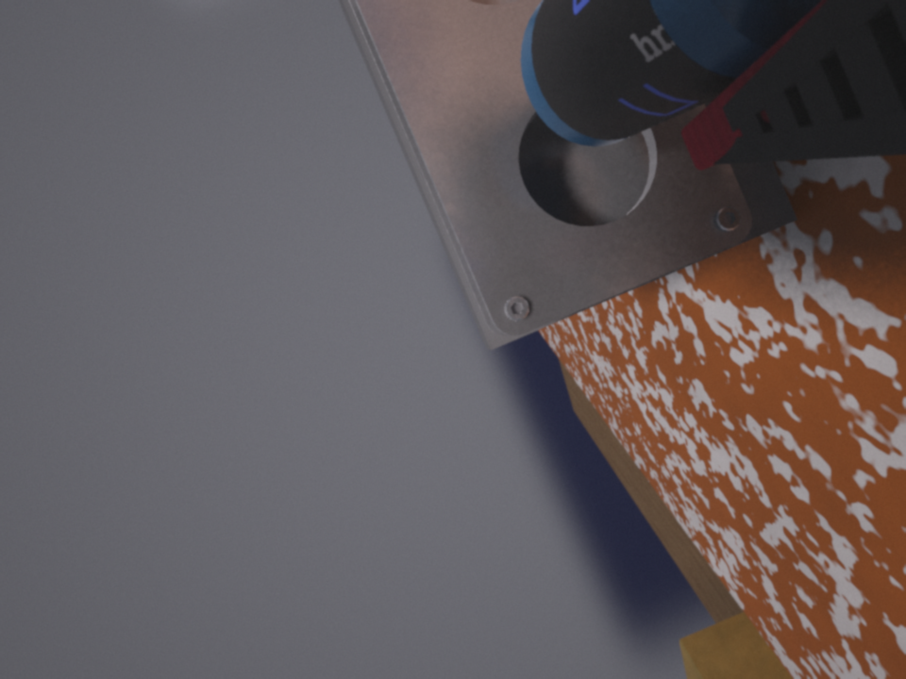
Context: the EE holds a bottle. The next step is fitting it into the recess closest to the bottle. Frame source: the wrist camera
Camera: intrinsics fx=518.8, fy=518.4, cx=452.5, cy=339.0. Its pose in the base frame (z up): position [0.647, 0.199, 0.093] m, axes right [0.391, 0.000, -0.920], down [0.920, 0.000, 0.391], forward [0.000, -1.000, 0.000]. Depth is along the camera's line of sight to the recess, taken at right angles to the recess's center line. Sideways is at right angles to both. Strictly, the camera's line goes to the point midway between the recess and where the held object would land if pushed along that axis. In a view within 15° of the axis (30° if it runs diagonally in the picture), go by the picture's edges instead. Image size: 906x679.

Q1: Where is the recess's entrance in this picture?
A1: (587, 157)
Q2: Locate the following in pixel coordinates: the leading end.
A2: (587, 70)
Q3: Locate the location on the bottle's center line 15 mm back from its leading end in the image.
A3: (637, 32)
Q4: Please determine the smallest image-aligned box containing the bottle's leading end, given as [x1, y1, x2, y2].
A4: [527, 0, 644, 137]
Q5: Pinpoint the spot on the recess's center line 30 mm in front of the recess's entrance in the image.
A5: (638, 88)
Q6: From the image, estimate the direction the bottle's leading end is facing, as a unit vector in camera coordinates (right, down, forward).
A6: [-0.26, -0.12, 0.96]
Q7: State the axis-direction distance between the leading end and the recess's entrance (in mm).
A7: 16.4
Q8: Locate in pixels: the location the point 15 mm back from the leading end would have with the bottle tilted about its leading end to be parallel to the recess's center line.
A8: (613, 18)
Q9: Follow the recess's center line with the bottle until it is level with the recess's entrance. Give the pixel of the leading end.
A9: (567, 110)
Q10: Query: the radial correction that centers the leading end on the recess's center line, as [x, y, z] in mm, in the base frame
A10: [10.8, 0.0, -0.1]
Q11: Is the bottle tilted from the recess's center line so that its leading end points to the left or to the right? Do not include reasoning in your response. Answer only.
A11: left
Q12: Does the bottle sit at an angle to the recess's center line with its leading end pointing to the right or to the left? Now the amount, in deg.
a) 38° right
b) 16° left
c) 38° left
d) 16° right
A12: b
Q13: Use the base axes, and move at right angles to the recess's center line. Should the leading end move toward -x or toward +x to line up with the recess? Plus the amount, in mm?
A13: 10.8 mm +x
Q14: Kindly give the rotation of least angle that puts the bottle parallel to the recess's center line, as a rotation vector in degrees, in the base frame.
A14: [11, 0, 12]
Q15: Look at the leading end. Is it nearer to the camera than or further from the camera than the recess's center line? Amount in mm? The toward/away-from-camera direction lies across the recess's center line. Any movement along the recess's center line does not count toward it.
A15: 6.2 mm further
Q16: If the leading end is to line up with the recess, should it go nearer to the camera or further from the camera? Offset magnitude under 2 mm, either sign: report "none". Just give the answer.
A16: nearer
